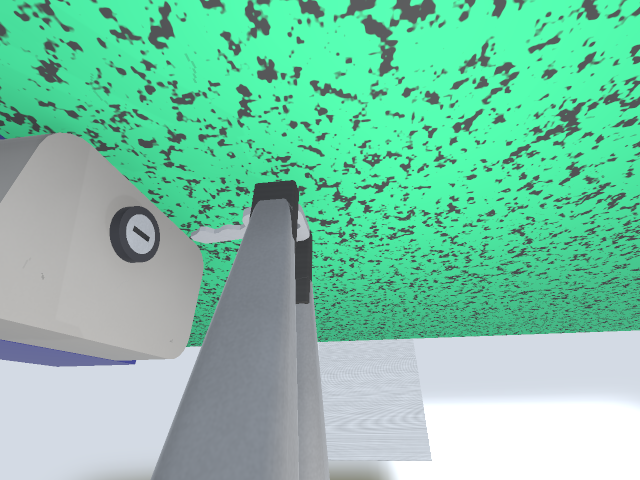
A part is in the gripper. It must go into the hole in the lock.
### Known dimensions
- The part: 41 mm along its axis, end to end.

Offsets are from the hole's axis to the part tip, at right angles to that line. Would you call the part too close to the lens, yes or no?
No
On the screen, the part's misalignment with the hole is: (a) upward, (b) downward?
(b) downward
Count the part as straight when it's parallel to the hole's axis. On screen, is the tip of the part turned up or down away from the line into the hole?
down
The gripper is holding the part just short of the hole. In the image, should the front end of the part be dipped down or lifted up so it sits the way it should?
up
